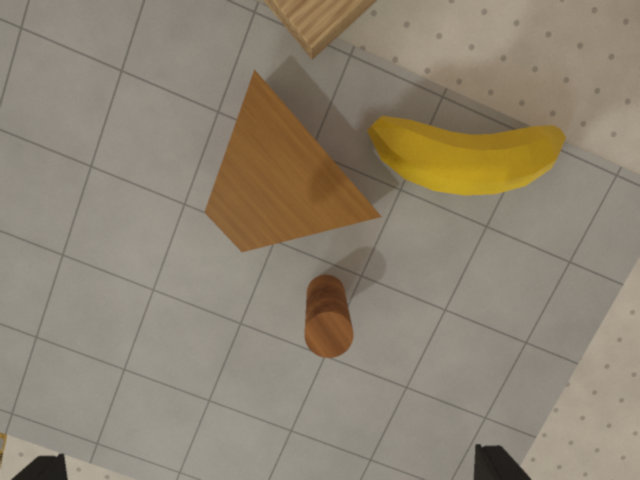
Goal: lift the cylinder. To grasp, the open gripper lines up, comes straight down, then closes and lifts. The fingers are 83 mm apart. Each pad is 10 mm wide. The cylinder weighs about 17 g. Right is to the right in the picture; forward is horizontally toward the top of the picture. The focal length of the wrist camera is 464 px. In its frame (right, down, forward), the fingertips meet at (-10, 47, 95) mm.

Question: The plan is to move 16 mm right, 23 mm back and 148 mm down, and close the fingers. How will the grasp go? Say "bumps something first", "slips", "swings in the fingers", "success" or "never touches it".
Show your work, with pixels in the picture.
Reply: Open fingertips: (248, 317) and (405, 314)
Their height above the table: 40 mm
Way in: clear.
The fingers overlap it by 25 mm from their tips.
Width at the pads: 23 mm
Once gripped, the pads press on it head-on.
Weight: about 17 g
Center of mass: (327, 311), 0 mm horizontally from the middle of where it's gripped
The pads can hold that.
Answer: success
